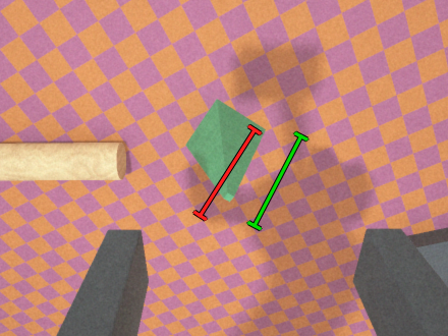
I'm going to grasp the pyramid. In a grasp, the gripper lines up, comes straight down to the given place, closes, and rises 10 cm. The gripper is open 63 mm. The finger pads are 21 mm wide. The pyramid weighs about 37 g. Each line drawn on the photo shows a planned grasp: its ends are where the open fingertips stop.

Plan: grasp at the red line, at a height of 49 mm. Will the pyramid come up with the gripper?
Yes
